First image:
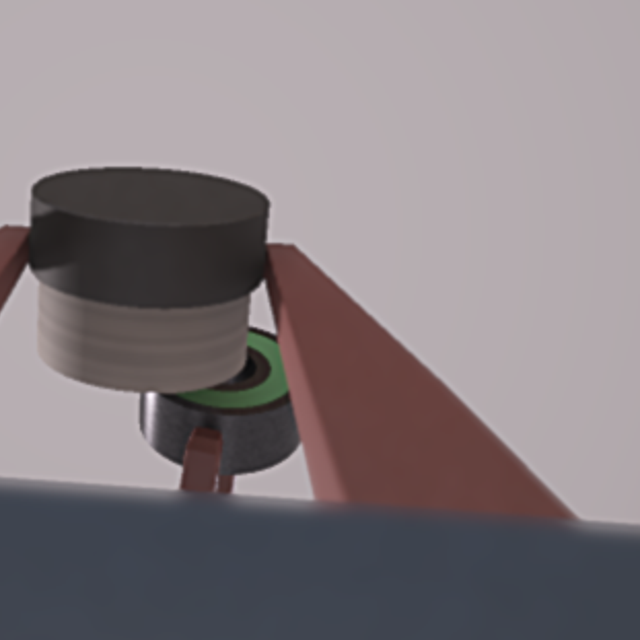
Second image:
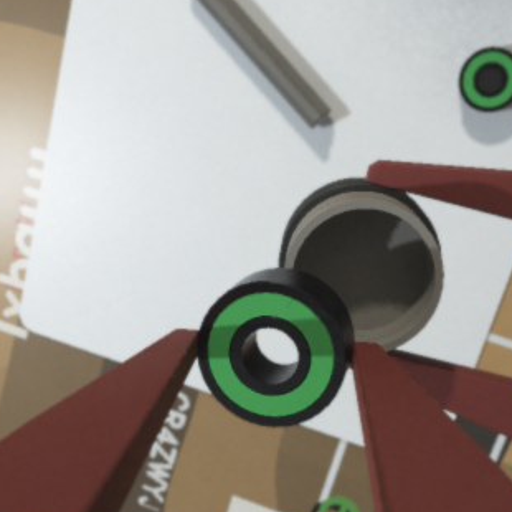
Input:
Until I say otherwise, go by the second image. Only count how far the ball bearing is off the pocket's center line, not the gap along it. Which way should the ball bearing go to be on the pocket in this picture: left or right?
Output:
right
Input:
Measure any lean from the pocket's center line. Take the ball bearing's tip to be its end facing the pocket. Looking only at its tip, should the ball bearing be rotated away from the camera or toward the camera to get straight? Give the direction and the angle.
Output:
Toward the camera, 2°
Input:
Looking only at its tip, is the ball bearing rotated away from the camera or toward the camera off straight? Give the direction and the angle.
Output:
Away from the camera, 2°
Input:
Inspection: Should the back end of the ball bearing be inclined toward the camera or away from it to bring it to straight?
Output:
The back end should be inclined 2° away from the camera.
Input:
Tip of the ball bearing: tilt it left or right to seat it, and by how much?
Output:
Left by 10°
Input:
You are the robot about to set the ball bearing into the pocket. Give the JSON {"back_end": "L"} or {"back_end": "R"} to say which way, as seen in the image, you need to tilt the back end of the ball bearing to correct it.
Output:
{"back_end": "R"}
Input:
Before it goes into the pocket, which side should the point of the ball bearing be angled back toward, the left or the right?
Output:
It should be angled back toward the left.
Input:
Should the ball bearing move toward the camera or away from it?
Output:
toward
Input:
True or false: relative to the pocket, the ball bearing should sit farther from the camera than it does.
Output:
False
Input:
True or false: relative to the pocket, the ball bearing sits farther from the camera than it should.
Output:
True
